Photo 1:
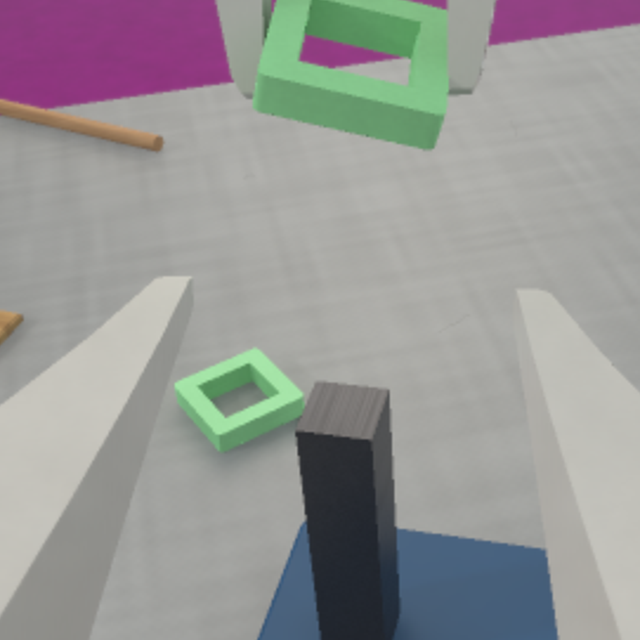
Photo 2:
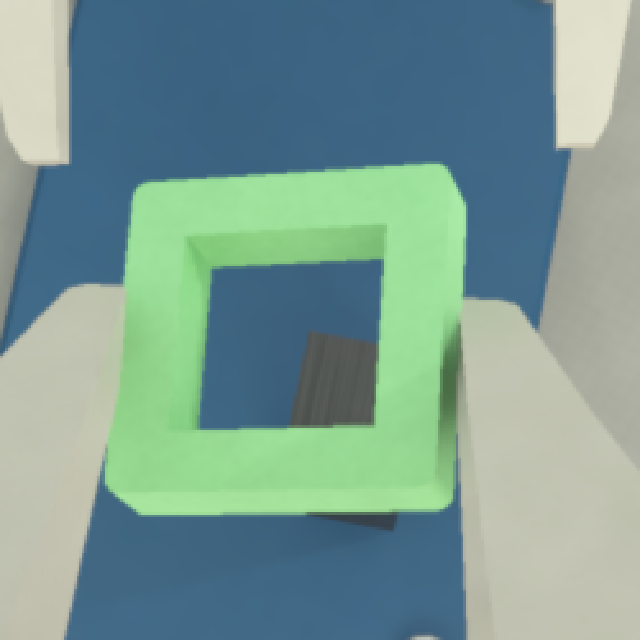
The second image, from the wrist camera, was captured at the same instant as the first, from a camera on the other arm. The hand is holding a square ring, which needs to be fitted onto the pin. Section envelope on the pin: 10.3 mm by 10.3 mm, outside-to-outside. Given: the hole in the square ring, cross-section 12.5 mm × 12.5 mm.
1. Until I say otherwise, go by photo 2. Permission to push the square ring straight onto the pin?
No. Tilt the square ring's rear end 14.9° right and 10.2° down in the image, pivoting on its leading end. Roll it 8.8° clockwise, as seen from its rear end. Shift the square ring 3.7 mm right and 4.7 mm up in the image. Then push it straight on.
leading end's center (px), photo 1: (352, 78)
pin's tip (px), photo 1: (342, 409)
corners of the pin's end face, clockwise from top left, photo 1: (316, 380), (389, 389), (371, 440), (295, 430)
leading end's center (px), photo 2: (300, 357)
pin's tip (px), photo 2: (357, 401)
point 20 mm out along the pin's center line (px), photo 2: (358, 356)
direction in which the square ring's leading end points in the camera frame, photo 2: [0.28, 0.32, 0.91]
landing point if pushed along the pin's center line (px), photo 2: (313, 458)
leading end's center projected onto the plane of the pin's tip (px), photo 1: (371, 386)

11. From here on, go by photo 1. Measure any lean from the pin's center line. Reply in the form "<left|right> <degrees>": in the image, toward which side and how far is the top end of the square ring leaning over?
right 13.9
